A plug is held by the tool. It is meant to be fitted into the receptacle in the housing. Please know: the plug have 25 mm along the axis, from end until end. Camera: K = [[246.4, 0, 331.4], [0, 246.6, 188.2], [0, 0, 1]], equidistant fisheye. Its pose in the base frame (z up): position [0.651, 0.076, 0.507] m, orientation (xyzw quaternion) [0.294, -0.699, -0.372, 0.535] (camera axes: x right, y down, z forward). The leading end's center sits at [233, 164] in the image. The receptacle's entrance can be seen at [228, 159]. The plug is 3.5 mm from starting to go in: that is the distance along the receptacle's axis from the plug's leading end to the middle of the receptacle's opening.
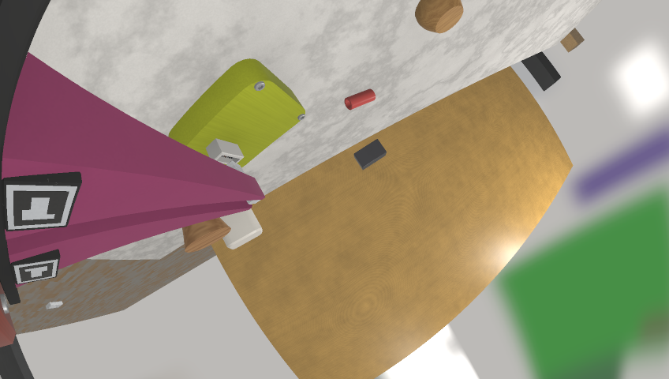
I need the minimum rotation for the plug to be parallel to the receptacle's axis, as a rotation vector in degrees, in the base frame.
[1, 9, 0]

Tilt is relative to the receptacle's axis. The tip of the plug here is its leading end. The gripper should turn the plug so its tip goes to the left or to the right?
So the tip goes to the right.

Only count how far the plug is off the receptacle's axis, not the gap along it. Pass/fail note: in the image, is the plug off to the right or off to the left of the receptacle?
Off to the right

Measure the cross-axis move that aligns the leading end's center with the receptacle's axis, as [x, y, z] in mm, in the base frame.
[2.1, -0.1, 0.0]

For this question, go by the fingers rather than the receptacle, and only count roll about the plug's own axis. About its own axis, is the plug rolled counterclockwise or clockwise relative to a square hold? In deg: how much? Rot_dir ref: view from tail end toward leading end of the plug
clockwise, 19 deg

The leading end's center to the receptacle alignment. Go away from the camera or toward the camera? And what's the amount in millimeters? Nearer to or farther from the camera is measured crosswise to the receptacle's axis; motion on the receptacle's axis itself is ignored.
toward, 2 mm

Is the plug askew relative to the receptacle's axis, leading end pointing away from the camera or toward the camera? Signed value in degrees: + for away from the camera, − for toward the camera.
-8

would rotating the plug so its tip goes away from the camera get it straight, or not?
yes

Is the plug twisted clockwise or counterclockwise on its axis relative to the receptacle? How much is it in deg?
clockwise, 19 deg

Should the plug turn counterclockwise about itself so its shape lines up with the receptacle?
yes

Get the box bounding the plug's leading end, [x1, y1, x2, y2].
[225, 160, 239, 169]

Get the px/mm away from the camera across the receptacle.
0.8

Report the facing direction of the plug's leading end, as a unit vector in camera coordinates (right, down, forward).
[-0.55, -0.83, -0.01]

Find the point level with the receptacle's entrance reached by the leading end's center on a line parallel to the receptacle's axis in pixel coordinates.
[230, 160]
